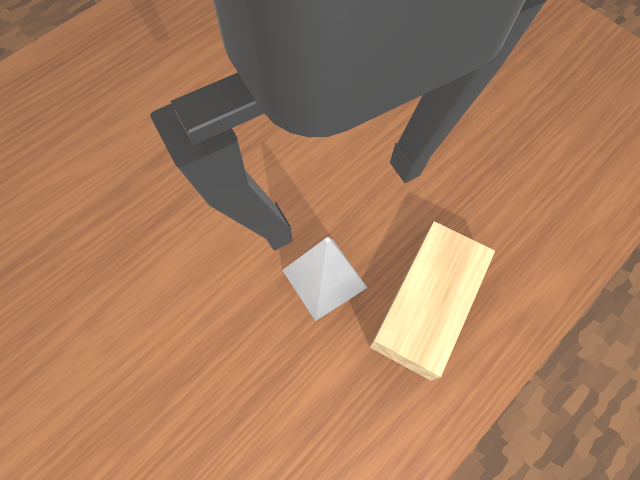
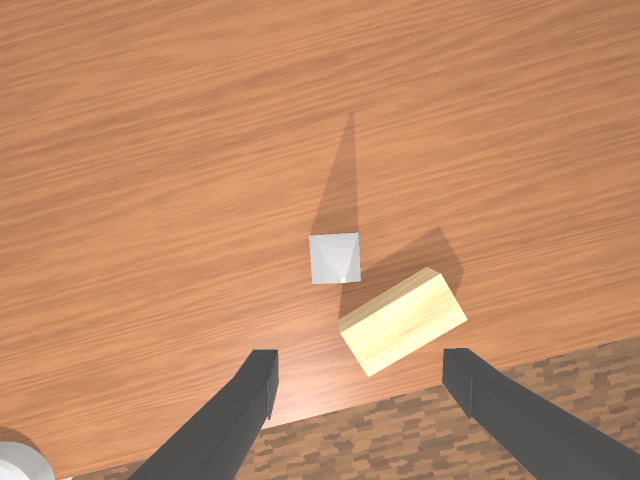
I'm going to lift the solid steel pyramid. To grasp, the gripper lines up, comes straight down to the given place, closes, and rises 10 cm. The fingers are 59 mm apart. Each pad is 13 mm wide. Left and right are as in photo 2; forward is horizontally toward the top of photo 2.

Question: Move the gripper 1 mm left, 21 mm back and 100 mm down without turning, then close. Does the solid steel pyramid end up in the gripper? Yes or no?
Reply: No

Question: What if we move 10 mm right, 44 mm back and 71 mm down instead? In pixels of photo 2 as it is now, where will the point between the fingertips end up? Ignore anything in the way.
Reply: (356, 363)

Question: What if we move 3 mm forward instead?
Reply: (360, 358)

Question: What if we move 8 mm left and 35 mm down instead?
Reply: (333, 323)

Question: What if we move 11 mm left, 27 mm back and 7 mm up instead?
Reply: (329, 451)

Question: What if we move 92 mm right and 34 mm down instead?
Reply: (535, 323)

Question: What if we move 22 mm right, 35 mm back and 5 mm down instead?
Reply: (414, 440)

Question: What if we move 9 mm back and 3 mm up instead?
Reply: (361, 394)

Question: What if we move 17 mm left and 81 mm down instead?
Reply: (315, 294)
